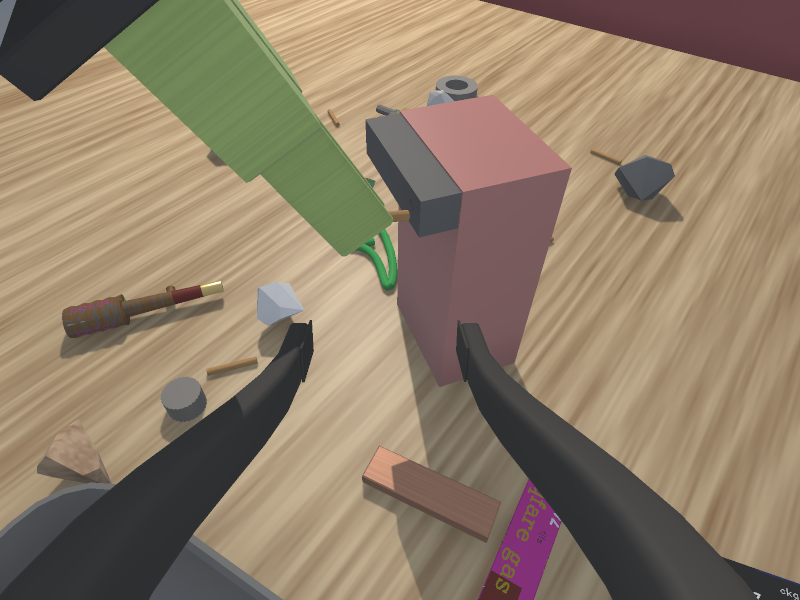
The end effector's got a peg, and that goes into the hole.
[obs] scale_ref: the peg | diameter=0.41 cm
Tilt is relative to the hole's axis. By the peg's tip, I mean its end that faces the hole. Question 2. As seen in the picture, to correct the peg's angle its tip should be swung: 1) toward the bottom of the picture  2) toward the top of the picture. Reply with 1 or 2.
2
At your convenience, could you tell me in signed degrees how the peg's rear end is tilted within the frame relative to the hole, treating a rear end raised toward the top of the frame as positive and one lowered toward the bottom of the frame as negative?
+8°
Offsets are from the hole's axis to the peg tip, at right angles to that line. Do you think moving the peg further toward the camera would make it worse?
Yes
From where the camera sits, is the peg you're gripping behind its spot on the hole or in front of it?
In front
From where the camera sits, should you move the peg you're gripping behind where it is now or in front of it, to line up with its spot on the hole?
Behind
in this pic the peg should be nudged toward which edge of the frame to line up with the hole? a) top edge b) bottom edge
a
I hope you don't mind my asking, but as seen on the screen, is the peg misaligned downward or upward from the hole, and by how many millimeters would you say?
Downward, 3 mm
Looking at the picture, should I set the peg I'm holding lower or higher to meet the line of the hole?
higher
